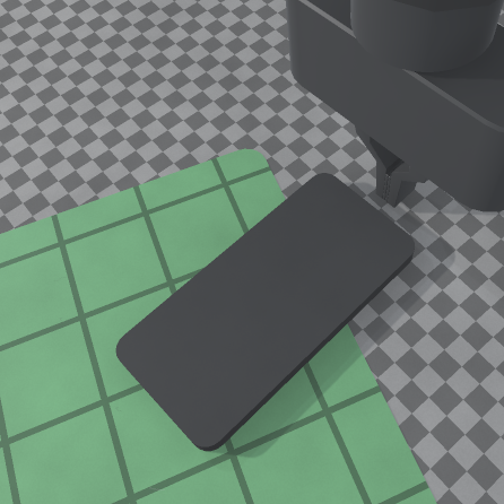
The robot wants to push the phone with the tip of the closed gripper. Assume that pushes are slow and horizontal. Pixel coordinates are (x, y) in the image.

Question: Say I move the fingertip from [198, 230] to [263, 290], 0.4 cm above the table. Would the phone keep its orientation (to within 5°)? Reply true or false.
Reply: true
